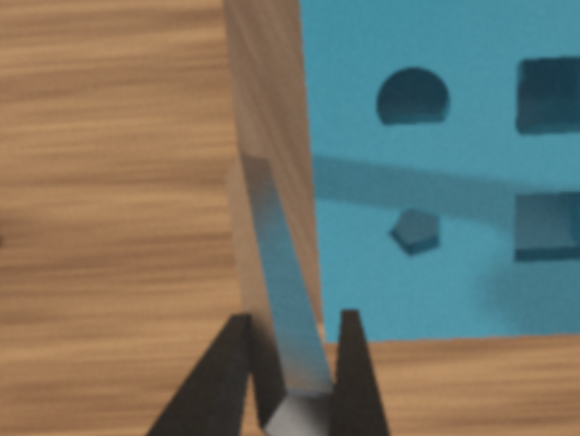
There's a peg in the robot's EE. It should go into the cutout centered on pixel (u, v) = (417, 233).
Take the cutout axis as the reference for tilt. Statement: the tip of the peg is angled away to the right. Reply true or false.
false
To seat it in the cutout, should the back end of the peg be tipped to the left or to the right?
left
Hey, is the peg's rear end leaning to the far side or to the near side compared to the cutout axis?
Near side
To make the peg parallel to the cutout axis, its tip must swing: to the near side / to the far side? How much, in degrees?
2° to the near side
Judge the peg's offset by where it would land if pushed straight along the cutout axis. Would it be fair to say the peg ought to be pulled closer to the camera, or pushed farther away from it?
pushed
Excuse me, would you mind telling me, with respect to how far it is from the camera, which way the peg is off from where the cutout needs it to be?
Too near the camera
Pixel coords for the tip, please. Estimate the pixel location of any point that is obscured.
(249, 174)
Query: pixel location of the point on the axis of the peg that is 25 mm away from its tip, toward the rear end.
(259, 222)
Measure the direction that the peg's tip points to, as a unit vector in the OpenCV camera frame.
[-0.14, -0.36, 0.92]
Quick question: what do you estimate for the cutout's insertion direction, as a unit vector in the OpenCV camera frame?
[0.05, -0.39, 0.92]
